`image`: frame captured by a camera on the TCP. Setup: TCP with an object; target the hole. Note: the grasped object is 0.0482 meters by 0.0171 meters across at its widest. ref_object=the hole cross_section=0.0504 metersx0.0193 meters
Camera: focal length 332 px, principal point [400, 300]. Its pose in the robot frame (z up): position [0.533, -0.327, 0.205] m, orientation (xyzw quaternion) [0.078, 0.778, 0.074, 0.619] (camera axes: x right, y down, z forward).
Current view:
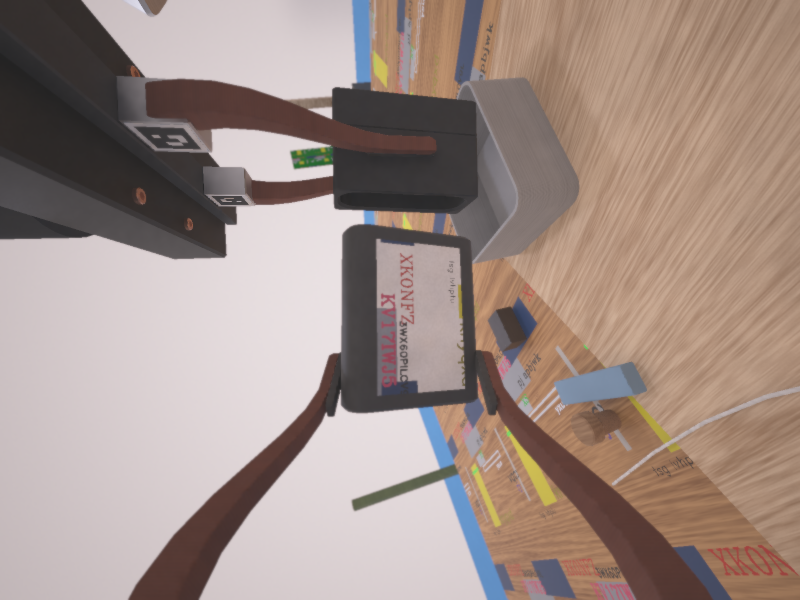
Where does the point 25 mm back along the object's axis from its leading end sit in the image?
[410, 305]
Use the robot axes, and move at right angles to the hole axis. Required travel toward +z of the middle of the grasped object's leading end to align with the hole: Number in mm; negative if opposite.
-1.4
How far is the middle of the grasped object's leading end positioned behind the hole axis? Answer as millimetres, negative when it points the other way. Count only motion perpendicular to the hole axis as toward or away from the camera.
-14.2
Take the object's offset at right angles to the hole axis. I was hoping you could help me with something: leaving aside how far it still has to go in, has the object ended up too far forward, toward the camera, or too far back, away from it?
forward
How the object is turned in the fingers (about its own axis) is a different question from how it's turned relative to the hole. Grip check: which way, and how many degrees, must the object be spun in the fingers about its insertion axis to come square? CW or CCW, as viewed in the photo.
CCW 25°
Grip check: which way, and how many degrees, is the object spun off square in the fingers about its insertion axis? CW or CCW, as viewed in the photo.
CW 25°
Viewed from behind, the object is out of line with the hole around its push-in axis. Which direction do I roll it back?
Counterclockwise
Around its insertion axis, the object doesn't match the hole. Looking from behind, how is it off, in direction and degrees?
Clockwise by 13°
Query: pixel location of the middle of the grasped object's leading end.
[409, 237]
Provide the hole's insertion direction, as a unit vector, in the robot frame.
[0.00, -0.98, -0.20]
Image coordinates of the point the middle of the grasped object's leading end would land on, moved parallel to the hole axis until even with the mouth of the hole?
[408, 191]
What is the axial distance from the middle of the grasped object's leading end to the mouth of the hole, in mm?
16.8
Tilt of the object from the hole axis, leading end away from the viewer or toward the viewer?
Away
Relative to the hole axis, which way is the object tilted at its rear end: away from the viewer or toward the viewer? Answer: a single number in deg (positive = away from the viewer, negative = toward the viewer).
-6
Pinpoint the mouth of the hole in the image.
[403, 203]
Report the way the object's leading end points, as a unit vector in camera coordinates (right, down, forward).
[-0.02, -0.99, 0.13]
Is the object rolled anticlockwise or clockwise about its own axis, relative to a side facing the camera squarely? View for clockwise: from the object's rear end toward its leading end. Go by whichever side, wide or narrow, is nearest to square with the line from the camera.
Clockwise
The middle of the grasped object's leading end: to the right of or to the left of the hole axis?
Right
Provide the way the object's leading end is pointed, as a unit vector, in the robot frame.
[0.10, -0.97, -0.22]
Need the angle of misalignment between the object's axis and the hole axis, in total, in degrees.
6
